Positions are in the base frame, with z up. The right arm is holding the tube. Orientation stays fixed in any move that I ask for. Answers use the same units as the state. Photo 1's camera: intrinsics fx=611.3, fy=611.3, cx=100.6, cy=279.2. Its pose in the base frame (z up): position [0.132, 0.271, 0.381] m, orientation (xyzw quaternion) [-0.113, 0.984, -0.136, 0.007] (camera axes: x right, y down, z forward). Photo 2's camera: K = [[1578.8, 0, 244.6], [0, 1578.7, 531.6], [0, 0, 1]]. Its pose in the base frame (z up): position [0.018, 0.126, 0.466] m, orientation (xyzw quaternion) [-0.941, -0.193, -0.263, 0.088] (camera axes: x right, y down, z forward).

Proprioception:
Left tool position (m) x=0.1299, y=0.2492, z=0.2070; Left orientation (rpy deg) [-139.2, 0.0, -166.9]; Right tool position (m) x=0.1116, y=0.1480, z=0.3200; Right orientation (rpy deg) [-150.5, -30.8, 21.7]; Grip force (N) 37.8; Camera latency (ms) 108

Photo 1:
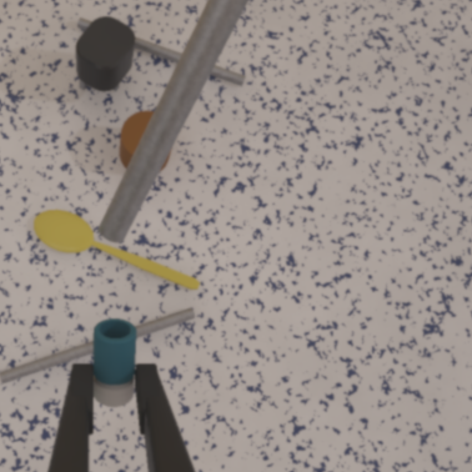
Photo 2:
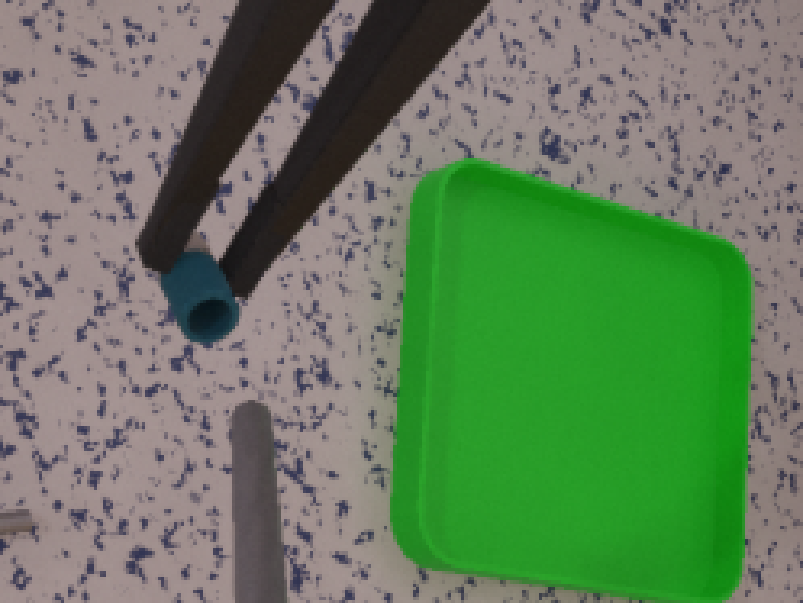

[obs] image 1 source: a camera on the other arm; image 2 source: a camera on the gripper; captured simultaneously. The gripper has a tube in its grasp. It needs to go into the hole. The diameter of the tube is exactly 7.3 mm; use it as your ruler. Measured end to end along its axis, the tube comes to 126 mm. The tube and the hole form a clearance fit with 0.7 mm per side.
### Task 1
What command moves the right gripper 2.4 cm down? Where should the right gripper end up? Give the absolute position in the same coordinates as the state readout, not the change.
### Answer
x=0.1116, y=0.1480, z=0.2960
